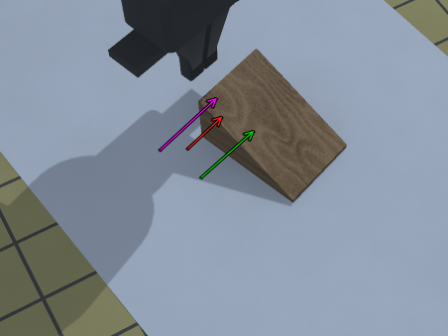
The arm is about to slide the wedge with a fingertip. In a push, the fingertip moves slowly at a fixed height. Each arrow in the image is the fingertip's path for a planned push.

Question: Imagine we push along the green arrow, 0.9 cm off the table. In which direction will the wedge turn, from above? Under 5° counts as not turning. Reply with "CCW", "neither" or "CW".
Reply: neither
